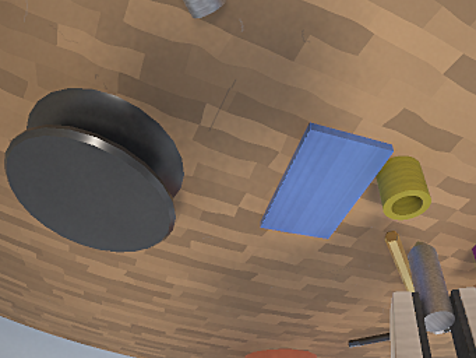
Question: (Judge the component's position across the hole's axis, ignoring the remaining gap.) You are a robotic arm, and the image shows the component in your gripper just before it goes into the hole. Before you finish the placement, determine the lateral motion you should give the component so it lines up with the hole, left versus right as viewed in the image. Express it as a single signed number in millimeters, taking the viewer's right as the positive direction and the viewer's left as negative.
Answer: -0.9 mm
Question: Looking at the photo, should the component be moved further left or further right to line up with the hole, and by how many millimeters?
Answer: Further left, 0.9 mm
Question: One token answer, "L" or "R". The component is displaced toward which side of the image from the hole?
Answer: R
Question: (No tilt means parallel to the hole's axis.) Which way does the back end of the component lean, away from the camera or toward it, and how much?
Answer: Toward the camera, 19 degrees.
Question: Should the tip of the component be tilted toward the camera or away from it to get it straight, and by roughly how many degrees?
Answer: Toward the camera, 19°
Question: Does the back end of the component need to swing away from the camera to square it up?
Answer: Yes
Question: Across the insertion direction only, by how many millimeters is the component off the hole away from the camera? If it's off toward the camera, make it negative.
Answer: +5.2 mm
